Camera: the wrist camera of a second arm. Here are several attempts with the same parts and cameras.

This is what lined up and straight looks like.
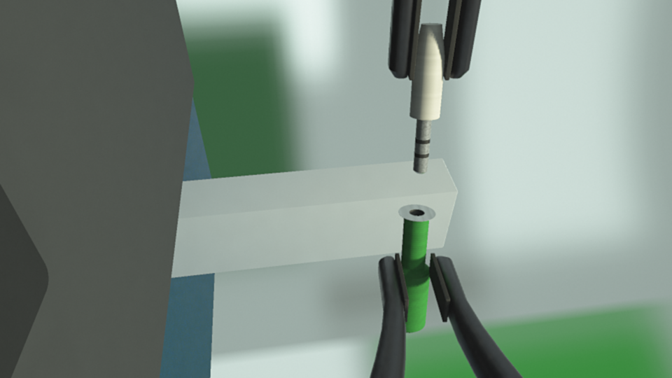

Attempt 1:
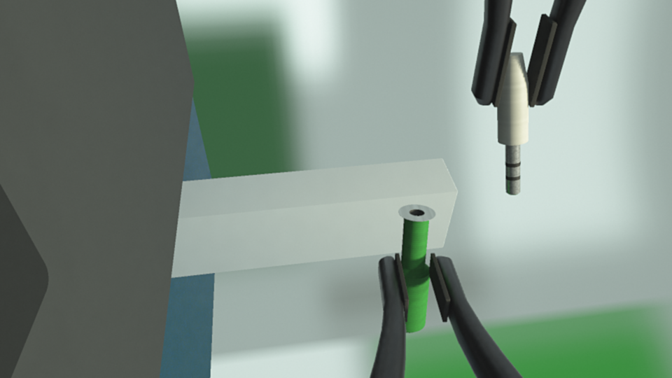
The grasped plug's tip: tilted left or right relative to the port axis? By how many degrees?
9° right

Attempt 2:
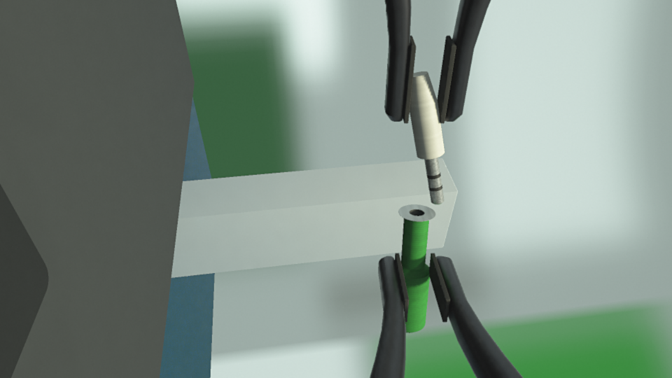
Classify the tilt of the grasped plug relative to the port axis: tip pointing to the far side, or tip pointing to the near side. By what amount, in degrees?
3° to the far side
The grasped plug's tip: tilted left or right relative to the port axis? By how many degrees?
12° right

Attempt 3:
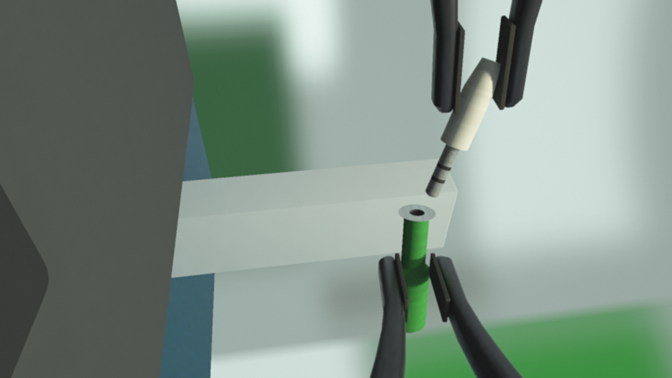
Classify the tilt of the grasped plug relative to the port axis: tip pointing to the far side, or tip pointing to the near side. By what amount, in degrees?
4° to the near side
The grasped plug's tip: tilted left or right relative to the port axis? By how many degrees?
18° left

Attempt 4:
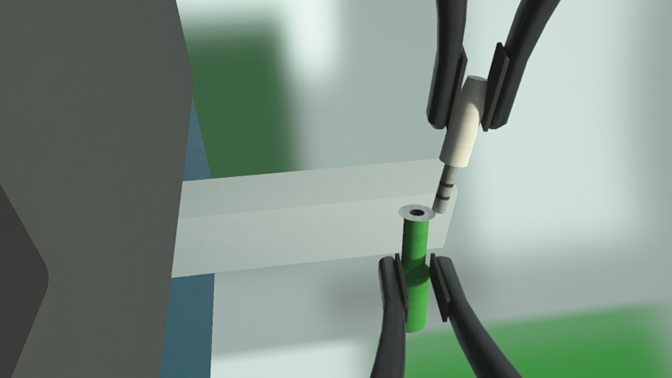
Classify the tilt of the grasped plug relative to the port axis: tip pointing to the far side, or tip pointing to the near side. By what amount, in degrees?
0°
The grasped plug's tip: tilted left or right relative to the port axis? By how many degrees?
10° left

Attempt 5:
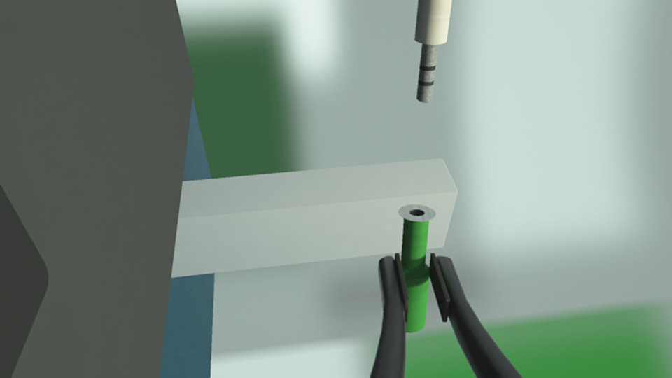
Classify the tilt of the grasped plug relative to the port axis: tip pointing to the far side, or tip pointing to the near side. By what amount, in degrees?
8° to the far side
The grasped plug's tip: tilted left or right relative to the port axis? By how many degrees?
2° left

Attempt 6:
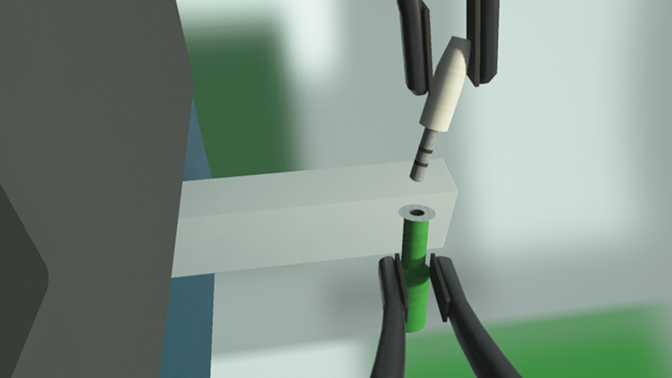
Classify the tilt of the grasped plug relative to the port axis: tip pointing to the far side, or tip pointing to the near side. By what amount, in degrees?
3° to the near side
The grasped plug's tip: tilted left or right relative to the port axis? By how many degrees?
13° left

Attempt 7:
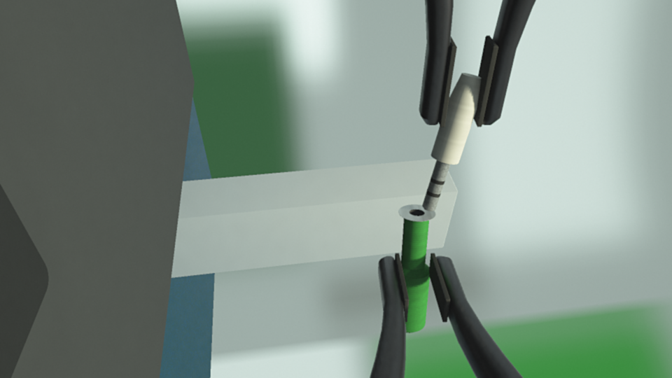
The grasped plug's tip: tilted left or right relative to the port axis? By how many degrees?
12° left
